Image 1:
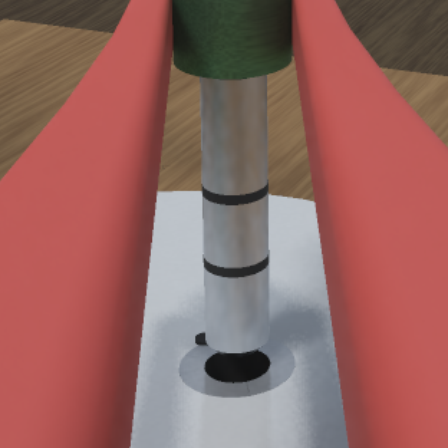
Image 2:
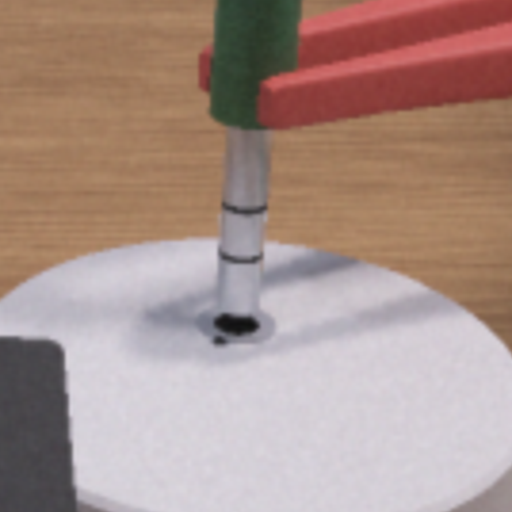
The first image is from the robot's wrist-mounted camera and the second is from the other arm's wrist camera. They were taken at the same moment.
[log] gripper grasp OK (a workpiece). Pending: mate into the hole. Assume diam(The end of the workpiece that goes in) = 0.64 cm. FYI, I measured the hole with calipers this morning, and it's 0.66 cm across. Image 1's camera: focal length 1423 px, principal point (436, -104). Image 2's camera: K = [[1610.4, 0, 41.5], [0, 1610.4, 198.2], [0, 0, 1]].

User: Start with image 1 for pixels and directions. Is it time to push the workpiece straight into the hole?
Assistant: Yes. It's lined up and straight, so guide it straight in.
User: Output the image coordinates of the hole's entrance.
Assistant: (237, 365)
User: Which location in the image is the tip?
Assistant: (237, 345)
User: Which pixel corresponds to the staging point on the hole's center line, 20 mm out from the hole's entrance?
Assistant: (234, 178)
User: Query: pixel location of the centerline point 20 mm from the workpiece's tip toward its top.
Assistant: (234, 157)
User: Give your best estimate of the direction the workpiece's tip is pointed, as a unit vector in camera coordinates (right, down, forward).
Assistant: [-0.02, 0.98, 0.22]
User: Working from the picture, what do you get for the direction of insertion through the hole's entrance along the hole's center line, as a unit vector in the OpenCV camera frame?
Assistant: [-0.02, 0.98, 0.22]
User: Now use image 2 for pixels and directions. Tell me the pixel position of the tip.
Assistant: (237, 310)
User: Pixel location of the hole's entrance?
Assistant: (236, 324)
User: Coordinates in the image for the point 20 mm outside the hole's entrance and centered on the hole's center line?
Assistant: (245, 197)
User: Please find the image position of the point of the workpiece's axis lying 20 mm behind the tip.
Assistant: (246, 181)
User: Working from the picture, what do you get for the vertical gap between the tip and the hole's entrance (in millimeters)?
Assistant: 2.2 mm
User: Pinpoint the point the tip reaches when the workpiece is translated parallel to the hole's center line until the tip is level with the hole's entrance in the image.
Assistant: (236, 323)
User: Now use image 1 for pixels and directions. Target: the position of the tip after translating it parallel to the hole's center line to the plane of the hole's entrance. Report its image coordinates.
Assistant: (238, 365)
